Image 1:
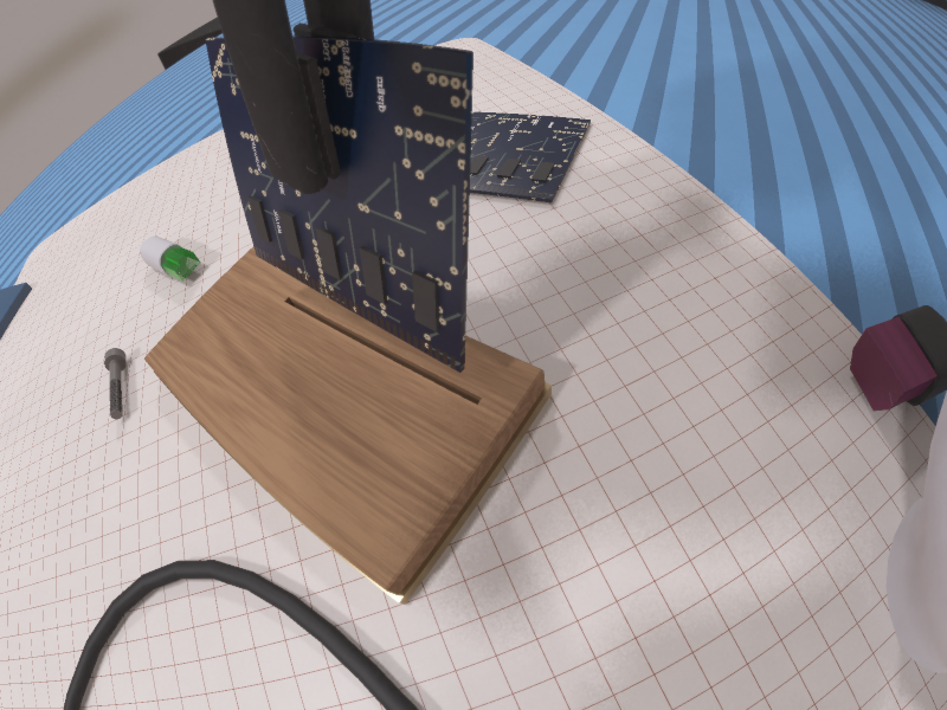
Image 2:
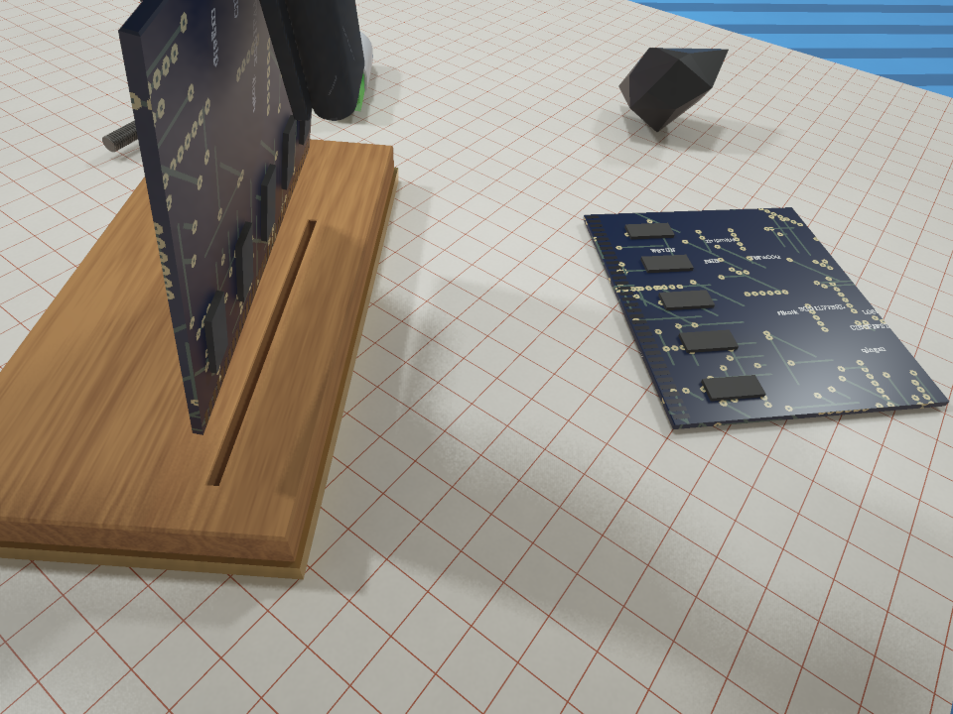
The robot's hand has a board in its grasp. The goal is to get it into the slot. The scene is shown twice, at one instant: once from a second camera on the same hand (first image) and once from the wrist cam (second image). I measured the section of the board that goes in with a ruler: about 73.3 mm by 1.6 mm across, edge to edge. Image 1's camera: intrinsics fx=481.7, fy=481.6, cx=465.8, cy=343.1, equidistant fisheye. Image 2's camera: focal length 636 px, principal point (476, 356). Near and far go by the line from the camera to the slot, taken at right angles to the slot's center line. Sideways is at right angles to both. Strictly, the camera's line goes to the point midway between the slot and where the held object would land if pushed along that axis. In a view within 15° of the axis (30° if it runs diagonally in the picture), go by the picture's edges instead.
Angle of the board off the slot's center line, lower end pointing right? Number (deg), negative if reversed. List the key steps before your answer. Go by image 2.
Lower end at (261, 265)
30 mm back along its center line: (261, 130)
If it were straight, that would be at (224, 112)
The difference has a component of 31.1 px right
At about 6.86 px/mm, that's 31.1 / 6.86 = 4.5 mm
Its top leans asin(4.5 / 30) = 9° that way, so its lower end points left
Answer: -9
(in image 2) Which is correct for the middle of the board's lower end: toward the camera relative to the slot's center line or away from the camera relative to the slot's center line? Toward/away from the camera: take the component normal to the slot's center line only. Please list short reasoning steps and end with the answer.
Image 2: lower end at (261, 265), slot at (272, 326)
Image 1: lower end at (342, 303), slot at (366, 341)
Let g be the gap along the axis, d the offset away from image 2's camera, and s the offset to the right in image 2
s ≈ 0.9 mm
In image 2 it looks 11.7 mm out along the axis: 0.72 g + 0.69 d = 11.7
In image 1 it looks -0.6 mm across the axis (right is positive): -0.75 d + 0.66 s = -0.6
Solving: g = 14.7 mm, d = 1.6 mm
Answer: away
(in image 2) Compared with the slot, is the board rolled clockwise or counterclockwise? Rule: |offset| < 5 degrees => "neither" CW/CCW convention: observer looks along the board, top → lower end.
neither
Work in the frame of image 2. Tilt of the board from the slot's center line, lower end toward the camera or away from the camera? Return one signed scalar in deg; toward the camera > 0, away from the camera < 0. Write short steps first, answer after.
If it were straight, the board would be seen about 52° from end-on
It's seen about 42° from end-on
Its top leans 52 - 42 = 10° toward the camera, so its lower end points away from the camera
Answer: -10
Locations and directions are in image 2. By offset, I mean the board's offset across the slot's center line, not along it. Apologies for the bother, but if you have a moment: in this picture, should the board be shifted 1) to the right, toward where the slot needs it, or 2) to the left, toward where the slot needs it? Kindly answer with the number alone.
2
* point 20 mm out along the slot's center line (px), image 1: (338, 291)
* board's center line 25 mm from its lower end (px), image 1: (325, 216)
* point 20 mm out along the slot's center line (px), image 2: (252, 248)
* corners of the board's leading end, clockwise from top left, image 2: (300, 151), (307, 153), (206, 427), (195, 425)
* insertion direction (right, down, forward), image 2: [-0.06, 0.67, 0.74]
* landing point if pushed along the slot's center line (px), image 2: (275, 320)
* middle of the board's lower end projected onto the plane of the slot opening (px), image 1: (362, 339)
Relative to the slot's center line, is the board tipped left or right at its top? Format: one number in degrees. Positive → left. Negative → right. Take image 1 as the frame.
-13
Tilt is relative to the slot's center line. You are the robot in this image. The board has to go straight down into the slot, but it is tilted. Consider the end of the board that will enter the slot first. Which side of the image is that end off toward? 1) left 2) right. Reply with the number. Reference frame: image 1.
1
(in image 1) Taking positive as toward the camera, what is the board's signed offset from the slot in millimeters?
-1.6 mm
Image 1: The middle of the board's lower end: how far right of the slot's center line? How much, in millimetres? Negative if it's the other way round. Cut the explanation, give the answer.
-0.6
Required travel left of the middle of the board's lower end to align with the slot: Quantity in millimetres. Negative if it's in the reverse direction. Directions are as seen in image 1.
-0.6
